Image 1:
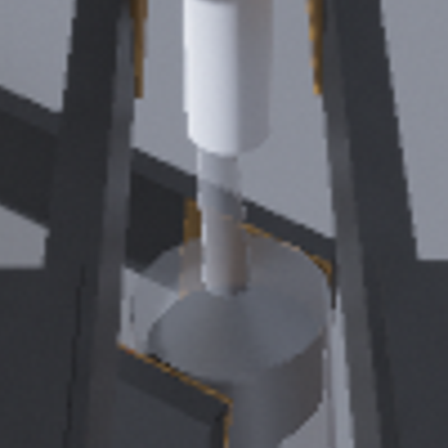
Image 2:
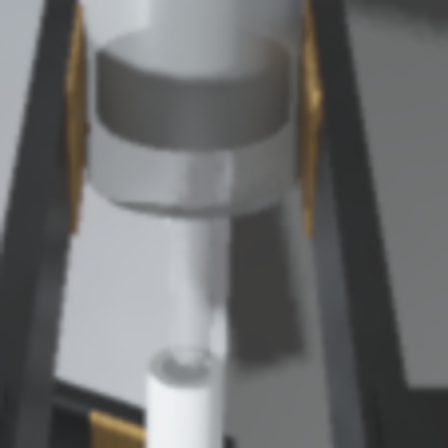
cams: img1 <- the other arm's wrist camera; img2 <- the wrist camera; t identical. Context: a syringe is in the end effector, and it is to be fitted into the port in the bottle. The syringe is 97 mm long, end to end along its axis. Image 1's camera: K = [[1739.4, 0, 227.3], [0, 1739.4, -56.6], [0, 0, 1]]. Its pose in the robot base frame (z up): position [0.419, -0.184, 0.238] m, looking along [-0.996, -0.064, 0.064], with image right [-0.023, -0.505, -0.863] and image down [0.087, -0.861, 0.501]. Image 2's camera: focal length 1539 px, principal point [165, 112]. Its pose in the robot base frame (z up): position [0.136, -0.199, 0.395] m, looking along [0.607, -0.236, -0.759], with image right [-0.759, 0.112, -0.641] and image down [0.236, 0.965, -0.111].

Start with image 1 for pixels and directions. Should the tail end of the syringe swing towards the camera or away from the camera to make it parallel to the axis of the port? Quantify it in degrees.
away, 2°

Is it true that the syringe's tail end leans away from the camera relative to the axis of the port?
no

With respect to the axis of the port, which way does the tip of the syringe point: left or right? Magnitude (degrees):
left, 3°

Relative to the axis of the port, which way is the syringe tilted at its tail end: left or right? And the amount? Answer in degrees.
right, 3°

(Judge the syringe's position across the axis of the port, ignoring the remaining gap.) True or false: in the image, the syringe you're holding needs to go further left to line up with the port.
False

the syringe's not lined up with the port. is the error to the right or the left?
to the left

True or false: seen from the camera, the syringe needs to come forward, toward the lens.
True

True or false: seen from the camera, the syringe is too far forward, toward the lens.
False
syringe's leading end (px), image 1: [216, 139]
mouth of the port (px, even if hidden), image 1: [229, 126]
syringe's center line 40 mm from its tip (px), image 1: [239, 413]
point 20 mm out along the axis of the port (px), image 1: [232, 268]
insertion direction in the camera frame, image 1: [-0.01, -0.82, -0.57]
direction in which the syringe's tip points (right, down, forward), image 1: [-0.06, -0.85, -0.53]
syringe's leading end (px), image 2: [191, 356]
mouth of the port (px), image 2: [186, 367]
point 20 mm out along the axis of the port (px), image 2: [188, 214]
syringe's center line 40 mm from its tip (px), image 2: [193, 13]
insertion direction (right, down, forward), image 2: [-0.01, 0.89, 0.45]
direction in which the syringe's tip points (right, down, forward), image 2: [0.00, 0.92, 0.39]
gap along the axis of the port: 3.0 mm
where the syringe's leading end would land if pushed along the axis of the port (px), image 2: [191, 378]
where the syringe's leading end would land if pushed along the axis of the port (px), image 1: [215, 116]
